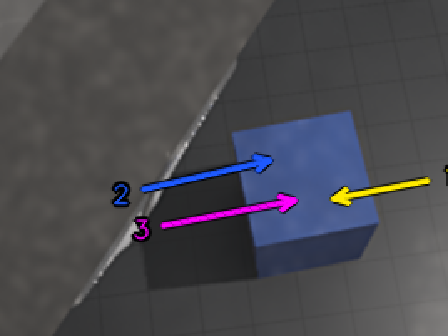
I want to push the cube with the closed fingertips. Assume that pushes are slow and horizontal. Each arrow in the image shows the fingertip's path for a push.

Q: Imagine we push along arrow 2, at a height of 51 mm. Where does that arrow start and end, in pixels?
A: From (143, 189) to (269, 160)

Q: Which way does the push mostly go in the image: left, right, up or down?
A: right

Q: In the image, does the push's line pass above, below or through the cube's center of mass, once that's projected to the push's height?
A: Above it

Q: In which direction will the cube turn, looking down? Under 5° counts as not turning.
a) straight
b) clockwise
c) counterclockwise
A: b
